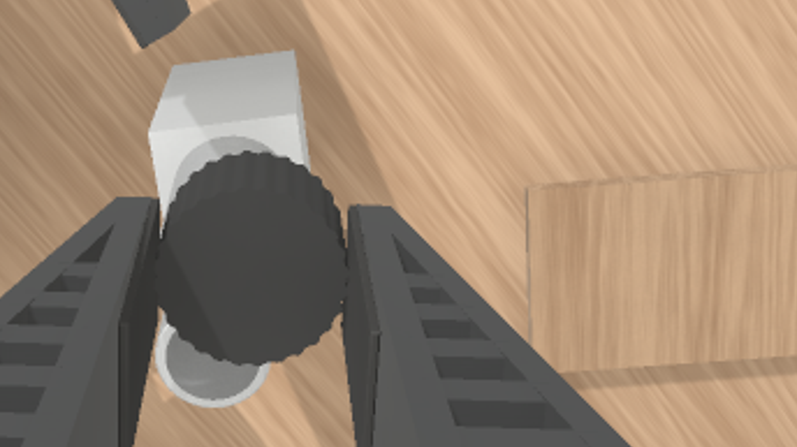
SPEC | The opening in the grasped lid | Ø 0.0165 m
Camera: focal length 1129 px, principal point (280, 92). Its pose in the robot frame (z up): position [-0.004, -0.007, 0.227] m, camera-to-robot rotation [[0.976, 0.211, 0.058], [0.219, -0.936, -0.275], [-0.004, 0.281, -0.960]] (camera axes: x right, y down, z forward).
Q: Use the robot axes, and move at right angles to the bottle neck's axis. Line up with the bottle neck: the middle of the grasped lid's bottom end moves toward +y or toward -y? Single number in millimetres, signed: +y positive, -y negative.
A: -17.4
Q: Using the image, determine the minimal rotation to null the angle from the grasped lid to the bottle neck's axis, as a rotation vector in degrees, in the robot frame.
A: [0, 0, 0]
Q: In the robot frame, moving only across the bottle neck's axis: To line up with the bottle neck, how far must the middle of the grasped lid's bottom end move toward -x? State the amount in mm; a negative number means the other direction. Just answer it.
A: 1.5
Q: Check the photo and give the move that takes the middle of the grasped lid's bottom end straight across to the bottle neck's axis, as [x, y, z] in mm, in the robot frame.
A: [-1.5, -17.4, 0.0]
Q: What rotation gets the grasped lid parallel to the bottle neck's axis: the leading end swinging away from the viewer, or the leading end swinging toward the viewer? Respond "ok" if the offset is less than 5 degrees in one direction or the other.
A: ok
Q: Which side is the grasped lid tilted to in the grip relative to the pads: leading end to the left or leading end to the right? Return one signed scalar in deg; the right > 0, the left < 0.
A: 1
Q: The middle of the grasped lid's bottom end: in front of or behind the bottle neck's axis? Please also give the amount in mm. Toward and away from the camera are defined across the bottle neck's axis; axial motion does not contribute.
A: in front, 17.1 mm
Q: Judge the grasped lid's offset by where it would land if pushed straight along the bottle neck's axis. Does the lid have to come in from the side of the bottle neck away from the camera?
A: No
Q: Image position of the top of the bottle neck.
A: (212, 358)
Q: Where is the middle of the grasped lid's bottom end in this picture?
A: (253, 235)
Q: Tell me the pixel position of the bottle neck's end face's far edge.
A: (208, 409)
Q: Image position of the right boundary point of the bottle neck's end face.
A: (270, 363)
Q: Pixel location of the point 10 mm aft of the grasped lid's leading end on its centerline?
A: (251, 271)
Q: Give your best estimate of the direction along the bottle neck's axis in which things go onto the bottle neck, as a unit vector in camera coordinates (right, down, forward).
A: [0.00, -0.28, 0.96]
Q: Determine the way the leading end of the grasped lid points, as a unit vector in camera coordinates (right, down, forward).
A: [0.00, -0.28, 0.96]
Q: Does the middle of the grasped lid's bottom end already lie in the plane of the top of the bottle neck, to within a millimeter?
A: yes
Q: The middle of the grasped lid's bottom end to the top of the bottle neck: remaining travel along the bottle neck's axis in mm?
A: 0.1 mm
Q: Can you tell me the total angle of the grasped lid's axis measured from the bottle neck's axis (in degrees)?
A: 0 degrees
